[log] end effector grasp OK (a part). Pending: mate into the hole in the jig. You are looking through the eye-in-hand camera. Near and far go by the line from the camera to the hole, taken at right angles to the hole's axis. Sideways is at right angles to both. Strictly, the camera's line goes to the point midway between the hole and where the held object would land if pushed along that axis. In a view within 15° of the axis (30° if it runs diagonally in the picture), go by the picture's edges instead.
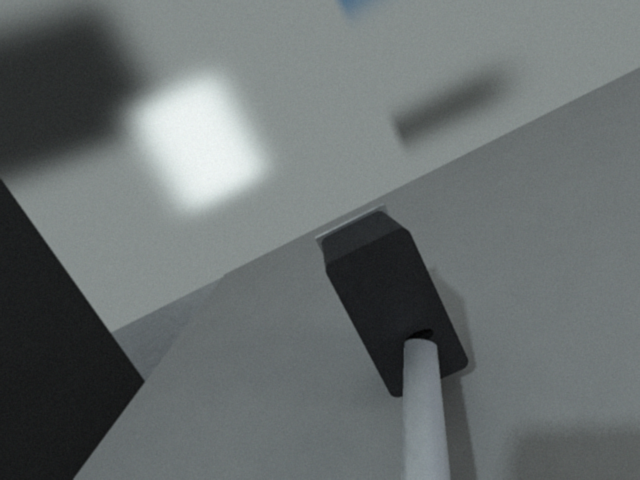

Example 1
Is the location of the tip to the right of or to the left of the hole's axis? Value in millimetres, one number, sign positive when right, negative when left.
-0.8
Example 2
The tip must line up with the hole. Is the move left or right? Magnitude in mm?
0.8 mm right
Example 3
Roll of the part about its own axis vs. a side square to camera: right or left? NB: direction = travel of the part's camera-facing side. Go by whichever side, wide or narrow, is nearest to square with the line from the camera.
Right
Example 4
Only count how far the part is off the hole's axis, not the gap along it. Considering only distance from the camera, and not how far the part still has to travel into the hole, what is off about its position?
It is too far from the camera
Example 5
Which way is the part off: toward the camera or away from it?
Away from the camera, 0.8 mm.
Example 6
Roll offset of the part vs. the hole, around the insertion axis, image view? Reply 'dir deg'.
cw 25
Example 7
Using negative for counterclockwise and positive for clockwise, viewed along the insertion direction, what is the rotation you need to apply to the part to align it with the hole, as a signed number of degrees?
-25°
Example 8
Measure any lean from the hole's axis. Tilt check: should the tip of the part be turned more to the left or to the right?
left
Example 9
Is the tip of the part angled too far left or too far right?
Too far right
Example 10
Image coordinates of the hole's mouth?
[419, 337]
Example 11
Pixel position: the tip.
[420, 343]
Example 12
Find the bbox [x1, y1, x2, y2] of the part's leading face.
[406, 339, 434, 348]
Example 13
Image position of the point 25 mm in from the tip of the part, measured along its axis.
[422, 390]
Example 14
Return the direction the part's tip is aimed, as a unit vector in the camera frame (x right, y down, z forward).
[0.24, -0.36, 0.90]
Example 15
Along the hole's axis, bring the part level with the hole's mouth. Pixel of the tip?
[418, 340]
